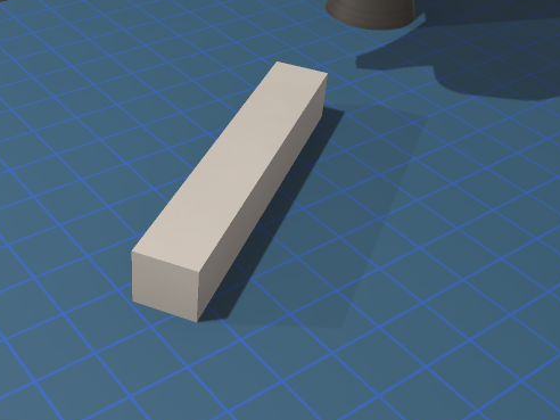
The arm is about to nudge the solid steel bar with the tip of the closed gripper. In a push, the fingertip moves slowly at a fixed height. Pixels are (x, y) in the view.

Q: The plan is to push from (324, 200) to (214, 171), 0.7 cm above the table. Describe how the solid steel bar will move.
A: It slides, and turns counterclockwise by about 15° (seen from above).
